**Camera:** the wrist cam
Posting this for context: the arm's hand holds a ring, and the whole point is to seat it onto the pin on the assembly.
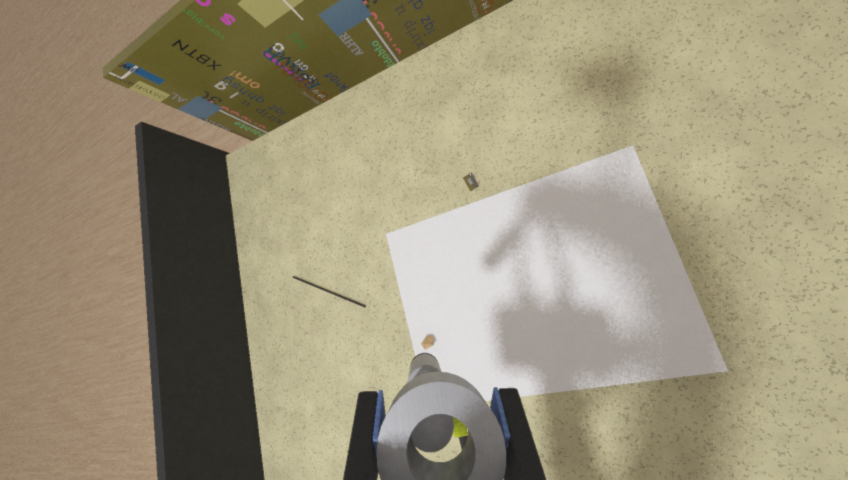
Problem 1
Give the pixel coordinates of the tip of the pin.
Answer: (430, 425)
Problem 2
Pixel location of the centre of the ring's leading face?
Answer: (439, 429)
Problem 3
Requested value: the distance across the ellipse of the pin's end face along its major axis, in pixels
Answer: 53
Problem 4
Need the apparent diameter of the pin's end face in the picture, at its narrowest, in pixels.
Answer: 47
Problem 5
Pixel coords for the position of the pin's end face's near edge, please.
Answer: (426, 400)
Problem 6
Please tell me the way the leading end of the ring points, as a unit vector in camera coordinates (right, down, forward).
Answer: [0.02, 0.25, 0.97]
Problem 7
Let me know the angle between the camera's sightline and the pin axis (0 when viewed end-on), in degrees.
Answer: 18
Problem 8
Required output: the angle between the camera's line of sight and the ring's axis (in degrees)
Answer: 18
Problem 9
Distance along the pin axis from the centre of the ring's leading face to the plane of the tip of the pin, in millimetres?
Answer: 1.1 mm
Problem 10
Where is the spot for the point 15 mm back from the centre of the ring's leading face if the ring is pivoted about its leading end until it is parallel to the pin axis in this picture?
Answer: (442, 445)
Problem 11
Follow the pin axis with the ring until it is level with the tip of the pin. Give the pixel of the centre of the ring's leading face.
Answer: (439, 428)
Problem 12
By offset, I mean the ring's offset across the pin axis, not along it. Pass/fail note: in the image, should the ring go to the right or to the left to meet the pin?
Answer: To the left
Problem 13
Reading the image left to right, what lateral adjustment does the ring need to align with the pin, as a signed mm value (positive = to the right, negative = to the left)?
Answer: -3.3 mm
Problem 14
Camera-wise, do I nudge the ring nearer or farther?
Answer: nearer
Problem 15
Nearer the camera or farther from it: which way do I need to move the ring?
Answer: Nearer the camera.
